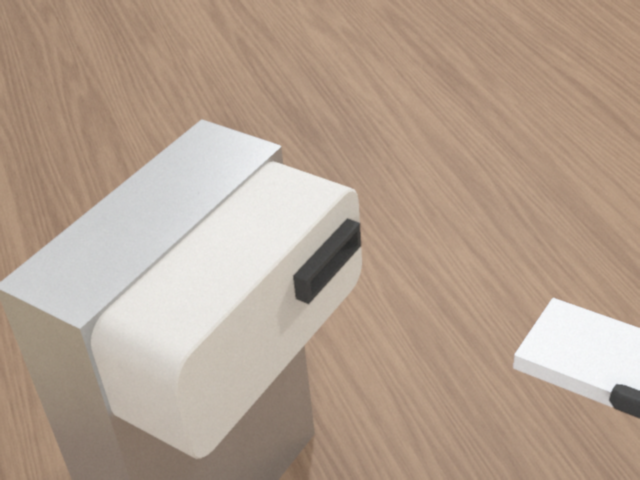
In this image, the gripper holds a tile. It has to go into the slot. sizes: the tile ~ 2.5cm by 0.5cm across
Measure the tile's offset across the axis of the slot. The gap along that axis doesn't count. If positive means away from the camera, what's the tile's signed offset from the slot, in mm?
-3.9 mm

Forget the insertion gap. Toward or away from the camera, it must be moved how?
Away from the camera

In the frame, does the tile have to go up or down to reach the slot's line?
It has to go down in the frame.

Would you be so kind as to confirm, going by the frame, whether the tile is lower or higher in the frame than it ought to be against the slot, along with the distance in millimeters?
Higher, 2.0 mm
